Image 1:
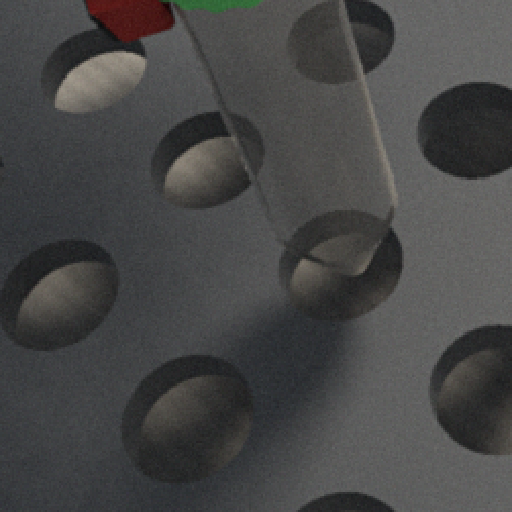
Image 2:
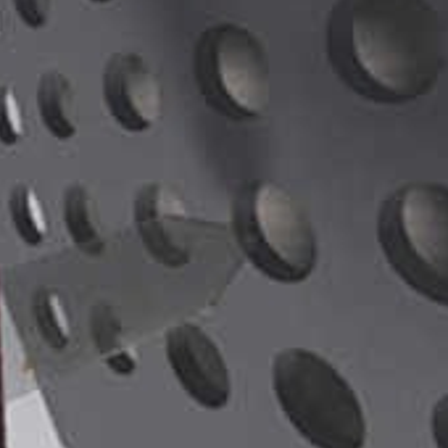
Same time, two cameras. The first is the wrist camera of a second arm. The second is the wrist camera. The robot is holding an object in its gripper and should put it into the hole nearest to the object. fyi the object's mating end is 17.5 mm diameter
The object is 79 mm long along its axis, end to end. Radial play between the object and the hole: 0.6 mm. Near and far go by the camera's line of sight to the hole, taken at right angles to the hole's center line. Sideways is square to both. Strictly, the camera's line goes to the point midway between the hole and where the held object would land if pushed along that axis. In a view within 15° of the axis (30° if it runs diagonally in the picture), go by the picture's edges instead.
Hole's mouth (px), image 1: (340, 264)
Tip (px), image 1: (353, 262)
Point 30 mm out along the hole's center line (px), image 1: (298, 150)
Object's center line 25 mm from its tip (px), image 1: (319, 167)
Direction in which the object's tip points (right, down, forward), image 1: [0.14, 0.62, 0.77]
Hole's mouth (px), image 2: (271, 232)
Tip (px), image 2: (244, 238)
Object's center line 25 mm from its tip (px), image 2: (142, 279)
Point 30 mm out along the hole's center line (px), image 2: (148, 282)
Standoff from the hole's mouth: 3.8 mm
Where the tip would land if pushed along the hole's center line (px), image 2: (258, 233)
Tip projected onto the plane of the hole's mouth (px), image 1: (357, 275)
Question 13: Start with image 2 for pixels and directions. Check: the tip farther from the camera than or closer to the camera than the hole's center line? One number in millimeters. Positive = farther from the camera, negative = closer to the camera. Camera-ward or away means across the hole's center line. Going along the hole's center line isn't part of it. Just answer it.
3.2
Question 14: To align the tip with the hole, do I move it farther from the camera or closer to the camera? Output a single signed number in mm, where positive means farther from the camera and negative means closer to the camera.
-3.2
